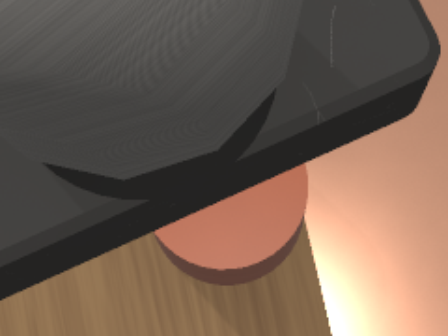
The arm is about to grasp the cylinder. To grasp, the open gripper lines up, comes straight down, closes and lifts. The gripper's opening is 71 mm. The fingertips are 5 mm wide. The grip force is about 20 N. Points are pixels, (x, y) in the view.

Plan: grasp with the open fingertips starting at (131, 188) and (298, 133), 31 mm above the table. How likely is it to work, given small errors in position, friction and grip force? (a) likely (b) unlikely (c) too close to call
c
